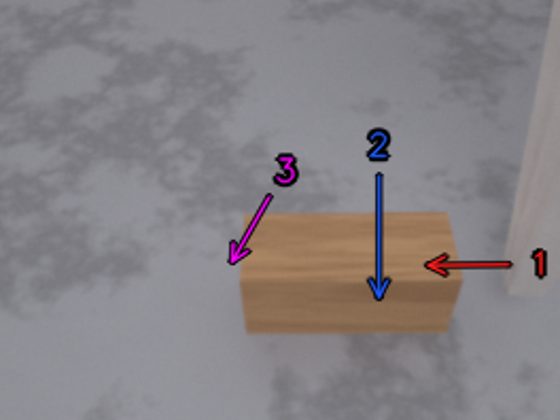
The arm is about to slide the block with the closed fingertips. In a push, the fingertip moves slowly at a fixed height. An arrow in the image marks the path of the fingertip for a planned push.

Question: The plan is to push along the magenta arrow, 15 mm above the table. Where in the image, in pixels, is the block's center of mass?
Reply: (345, 273)

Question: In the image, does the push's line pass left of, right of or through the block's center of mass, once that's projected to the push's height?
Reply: Left of it

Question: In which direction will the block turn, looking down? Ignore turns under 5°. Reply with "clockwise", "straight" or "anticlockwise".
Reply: anticlockwise
